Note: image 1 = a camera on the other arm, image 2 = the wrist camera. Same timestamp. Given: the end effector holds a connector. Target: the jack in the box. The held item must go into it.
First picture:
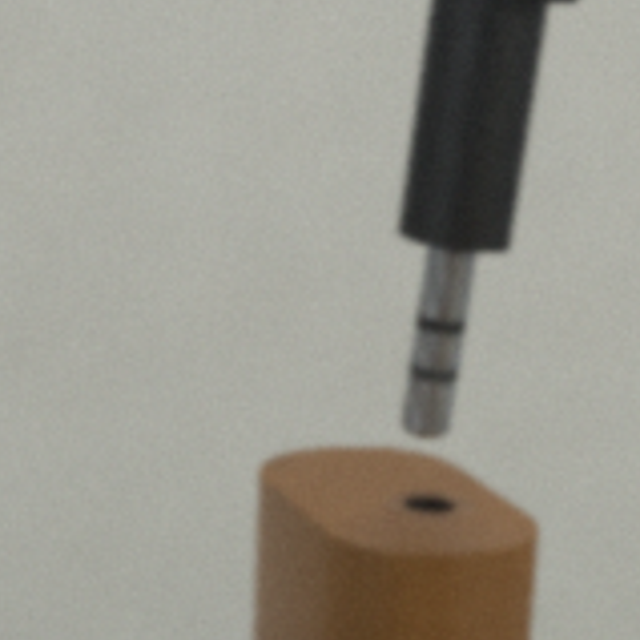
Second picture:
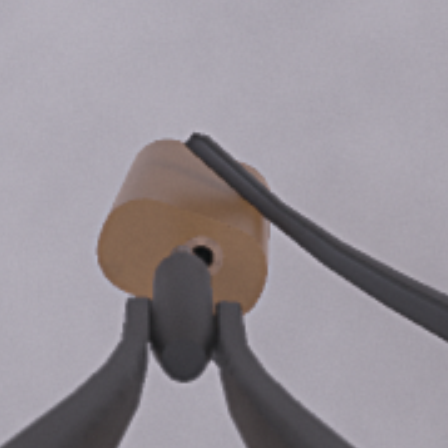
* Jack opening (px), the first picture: (430, 505)
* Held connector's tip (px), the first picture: (424, 433)
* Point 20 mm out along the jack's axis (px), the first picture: (447, 221)
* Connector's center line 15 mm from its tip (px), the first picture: (455, 225)
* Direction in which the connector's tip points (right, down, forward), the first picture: [-0.13, 0.94, 0.31]
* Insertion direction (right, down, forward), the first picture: [-0.05, 0.96, 0.29]
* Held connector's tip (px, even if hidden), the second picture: (181, 255)
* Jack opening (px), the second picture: (201, 257)
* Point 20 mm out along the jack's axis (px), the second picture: (192, 300)
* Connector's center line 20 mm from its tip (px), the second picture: (182, 292)
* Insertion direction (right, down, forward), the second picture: [0.14, -0.24, 0.96]
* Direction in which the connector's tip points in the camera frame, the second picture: [0.06, -0.19, 0.98]
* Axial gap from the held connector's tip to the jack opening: 4.3 mm
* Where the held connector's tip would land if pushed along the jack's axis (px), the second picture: (183, 247)
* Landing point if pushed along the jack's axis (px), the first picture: (420, 492)
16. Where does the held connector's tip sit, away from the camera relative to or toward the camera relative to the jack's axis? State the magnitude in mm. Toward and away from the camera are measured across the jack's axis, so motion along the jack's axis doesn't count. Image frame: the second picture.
Toward, 0.9 mm
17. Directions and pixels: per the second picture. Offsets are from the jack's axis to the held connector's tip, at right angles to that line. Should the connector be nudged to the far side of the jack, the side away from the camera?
Yes
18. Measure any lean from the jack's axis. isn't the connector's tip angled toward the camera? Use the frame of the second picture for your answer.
no
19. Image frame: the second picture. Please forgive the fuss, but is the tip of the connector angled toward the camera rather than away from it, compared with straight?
No
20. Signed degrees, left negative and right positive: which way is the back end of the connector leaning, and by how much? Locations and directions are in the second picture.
+4°
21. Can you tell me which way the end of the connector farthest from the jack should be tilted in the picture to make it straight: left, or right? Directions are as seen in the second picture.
Left
